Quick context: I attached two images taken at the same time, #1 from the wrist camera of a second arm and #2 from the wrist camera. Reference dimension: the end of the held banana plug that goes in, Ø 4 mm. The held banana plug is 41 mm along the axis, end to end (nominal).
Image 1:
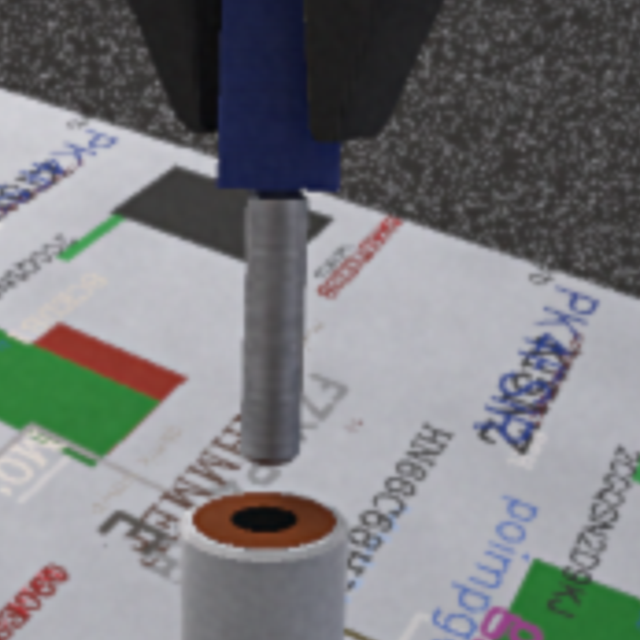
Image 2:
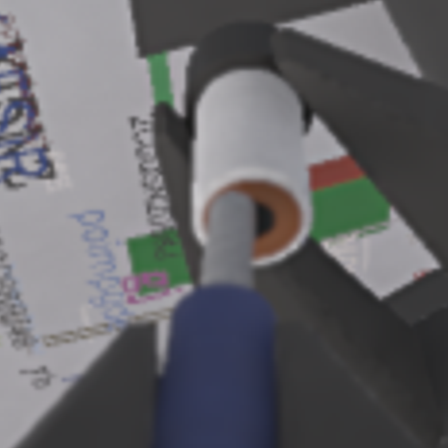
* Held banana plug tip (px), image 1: [269, 460]
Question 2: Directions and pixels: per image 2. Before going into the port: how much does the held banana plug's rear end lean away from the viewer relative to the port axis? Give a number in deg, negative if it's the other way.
-5.2
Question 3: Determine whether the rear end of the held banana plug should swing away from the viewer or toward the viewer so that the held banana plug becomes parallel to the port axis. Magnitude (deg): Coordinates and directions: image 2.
Away, 5.2°
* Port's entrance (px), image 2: [252, 220]
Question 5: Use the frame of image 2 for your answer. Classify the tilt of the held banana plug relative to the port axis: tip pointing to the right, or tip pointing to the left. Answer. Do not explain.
Right
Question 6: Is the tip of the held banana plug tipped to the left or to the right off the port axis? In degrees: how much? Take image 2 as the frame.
Right, 2.2°
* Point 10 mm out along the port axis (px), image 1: [266, 370]
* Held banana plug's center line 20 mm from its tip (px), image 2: [221, 342]
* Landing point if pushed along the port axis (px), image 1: [268, 497]
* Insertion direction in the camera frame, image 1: [-0.01, 0.99, 0.15]
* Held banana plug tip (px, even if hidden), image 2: [232, 208]
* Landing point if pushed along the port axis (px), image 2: [232, 191]
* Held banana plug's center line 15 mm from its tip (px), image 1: [276, 235]
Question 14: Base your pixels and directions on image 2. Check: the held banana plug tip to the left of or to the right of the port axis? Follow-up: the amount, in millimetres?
Left, 2 mm
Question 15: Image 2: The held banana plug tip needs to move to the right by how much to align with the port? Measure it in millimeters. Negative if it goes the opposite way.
2
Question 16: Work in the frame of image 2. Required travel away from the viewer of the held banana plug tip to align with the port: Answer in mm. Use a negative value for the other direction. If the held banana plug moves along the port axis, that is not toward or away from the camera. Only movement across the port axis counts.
3
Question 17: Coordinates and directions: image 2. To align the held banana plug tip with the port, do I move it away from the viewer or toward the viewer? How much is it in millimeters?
Away, 3 mm
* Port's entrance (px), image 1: [264, 519]
